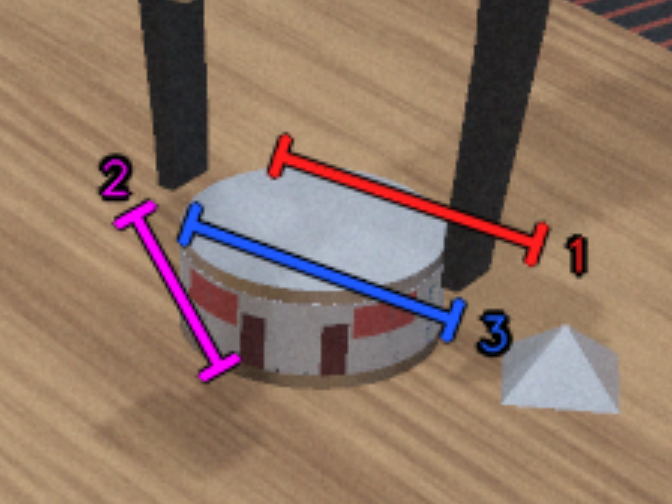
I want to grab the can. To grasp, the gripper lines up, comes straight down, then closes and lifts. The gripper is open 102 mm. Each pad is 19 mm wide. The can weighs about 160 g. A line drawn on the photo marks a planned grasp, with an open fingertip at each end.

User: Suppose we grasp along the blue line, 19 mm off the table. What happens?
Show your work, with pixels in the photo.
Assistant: Open fingertips: (190, 224) and (453, 320)
Way in: clear.
The fingers overlap it by 16 mm from their tips.
Width at the pads: 84 mm
Once gripped, the pads press on it head-on.
Weight: about 160 g
Center of mass: (312, 274), 1 mm horizontally from the middle of where it's gripped
The pads can hold that.
Answer: It's held firmly, and lifts cleanly.
